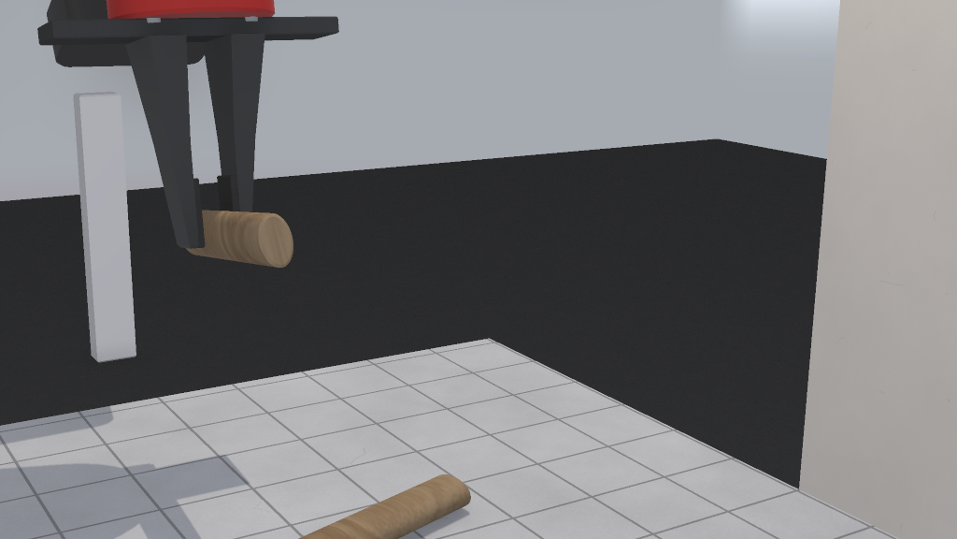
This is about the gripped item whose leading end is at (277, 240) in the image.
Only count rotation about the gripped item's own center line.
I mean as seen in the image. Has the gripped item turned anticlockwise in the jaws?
yes
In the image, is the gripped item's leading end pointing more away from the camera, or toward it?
toward
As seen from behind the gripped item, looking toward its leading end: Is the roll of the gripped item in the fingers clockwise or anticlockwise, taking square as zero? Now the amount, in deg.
clockwise, 10 degrees
